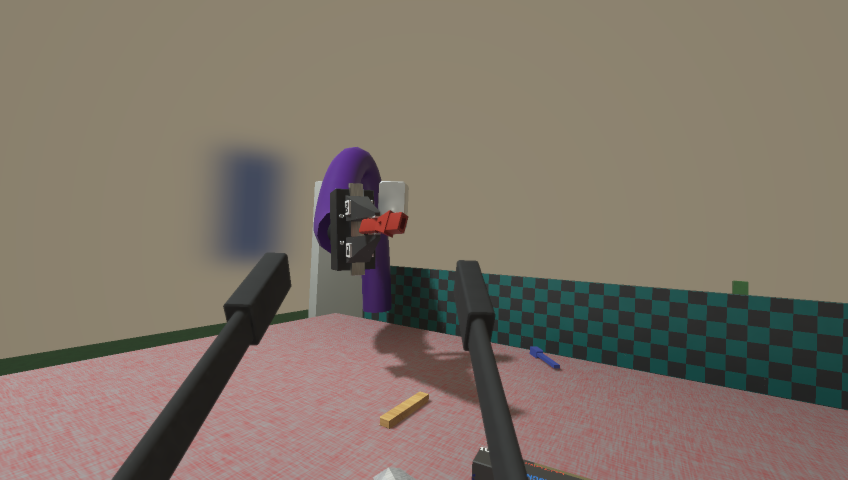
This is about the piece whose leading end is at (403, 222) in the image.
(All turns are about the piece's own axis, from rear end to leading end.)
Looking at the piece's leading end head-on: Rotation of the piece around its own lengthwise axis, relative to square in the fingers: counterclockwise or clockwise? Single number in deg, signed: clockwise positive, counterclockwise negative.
+23
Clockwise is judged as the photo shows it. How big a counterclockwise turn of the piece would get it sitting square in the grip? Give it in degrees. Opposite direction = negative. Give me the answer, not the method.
+23
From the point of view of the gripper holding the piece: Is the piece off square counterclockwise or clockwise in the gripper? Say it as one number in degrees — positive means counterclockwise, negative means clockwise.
+23
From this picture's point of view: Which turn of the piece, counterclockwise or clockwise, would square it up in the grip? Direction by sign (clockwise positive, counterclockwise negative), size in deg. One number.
-23
